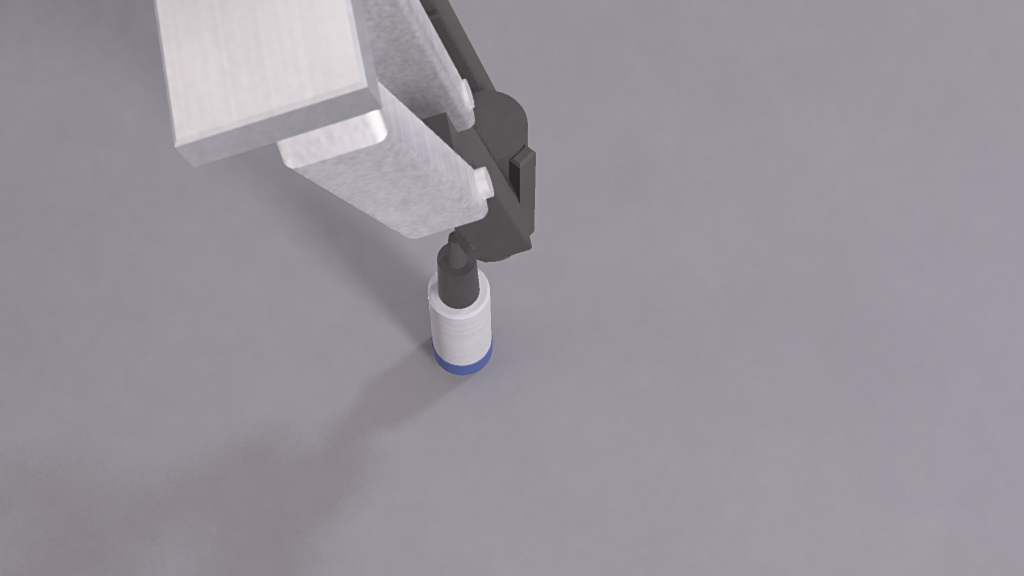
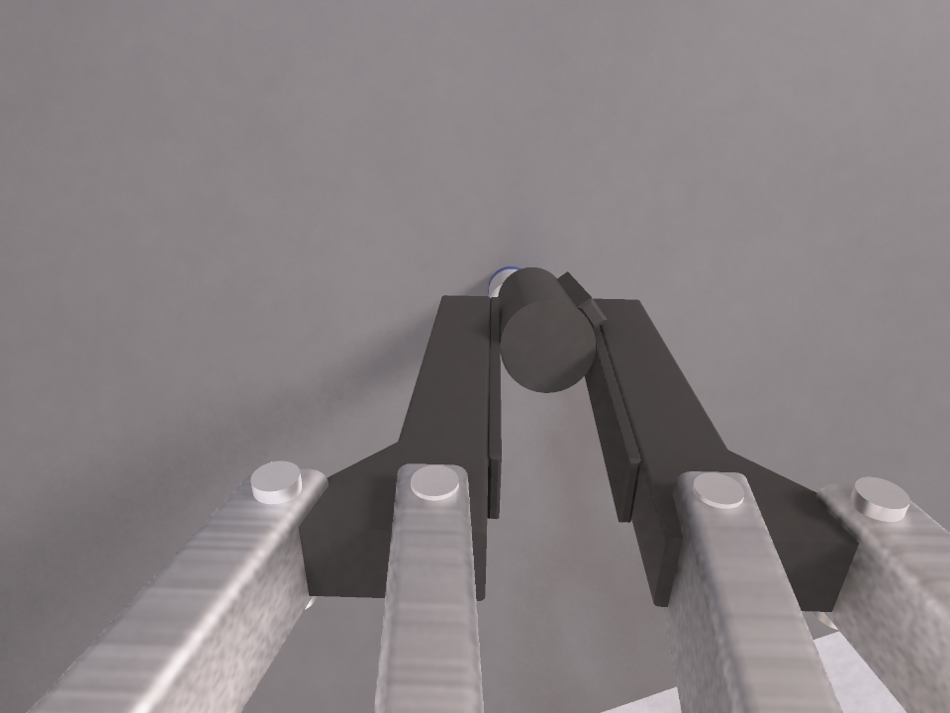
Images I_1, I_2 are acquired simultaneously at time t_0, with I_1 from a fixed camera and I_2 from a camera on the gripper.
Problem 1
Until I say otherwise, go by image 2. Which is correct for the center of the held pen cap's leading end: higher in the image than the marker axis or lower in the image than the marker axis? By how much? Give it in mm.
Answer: Higher, 6.5 mm
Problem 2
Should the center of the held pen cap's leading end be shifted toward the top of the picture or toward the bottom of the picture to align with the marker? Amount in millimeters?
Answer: Down, 6.5 mm
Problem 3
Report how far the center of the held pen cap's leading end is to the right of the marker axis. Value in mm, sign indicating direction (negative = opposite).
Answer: 2.4
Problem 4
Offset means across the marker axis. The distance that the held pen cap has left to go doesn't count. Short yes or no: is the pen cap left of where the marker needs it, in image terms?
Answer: No
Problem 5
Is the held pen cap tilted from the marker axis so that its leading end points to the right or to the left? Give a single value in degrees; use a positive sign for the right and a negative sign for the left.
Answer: 0
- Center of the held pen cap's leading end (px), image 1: (490, 230)
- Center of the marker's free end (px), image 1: (455, 237)
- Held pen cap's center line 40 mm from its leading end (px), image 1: (487, 125)
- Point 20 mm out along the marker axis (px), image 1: (451, 188)
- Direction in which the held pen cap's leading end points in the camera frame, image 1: [0.00, 0.41, 0.91]
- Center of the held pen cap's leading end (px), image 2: (531, 300)
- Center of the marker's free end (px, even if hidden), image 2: (518, 327)
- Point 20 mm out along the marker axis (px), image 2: (522, 349)
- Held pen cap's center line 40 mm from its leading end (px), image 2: (547, 347)
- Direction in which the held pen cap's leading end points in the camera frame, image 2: [0.02, -0.25, 0.97]
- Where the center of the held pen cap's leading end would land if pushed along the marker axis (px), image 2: (529, 297)
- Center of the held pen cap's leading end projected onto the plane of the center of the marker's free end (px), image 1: (490, 241)
